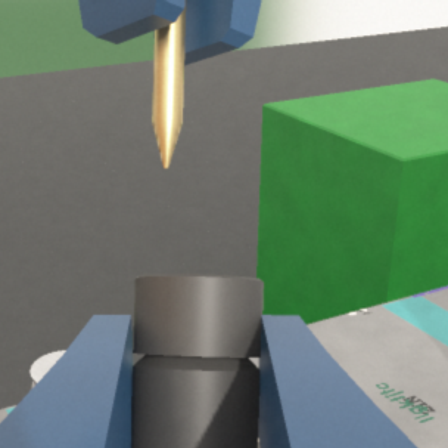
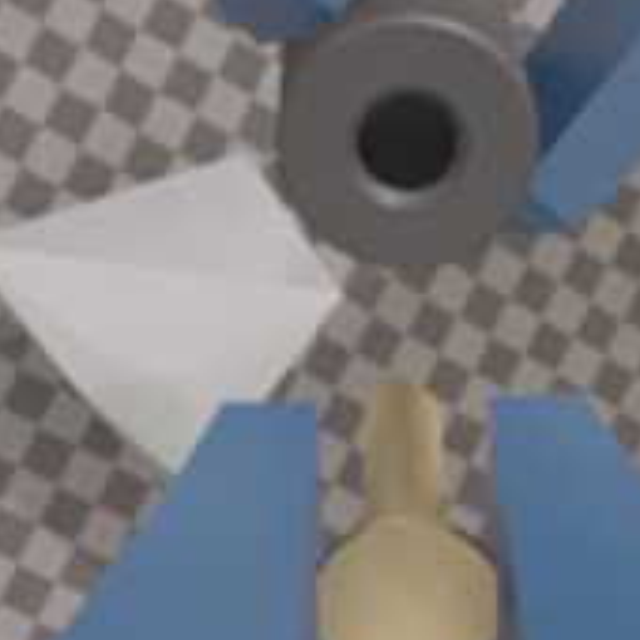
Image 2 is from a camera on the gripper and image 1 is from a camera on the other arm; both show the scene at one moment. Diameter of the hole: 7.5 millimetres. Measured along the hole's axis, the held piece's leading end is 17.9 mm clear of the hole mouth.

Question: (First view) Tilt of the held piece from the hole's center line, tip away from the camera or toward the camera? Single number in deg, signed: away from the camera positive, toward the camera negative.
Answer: -1
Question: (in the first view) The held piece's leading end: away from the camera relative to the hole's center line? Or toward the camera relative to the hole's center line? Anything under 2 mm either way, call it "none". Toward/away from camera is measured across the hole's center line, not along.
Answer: Away
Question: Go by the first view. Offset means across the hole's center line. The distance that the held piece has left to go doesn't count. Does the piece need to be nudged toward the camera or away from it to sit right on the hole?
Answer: Toward it
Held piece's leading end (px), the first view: (165, 168)
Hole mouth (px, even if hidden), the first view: (199, 278)
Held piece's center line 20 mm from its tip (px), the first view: (169, 43)
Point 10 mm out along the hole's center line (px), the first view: (201, 212)
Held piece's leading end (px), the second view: (400, 369)
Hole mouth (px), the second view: (407, 147)
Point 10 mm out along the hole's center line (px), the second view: (411, 194)
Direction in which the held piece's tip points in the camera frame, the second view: [0.00, -0.50, 0.86]
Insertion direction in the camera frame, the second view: [-0.02, -0.49, 0.87]
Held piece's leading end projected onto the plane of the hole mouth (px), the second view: (393, 272)
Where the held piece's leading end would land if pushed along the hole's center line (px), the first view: (162, 280)
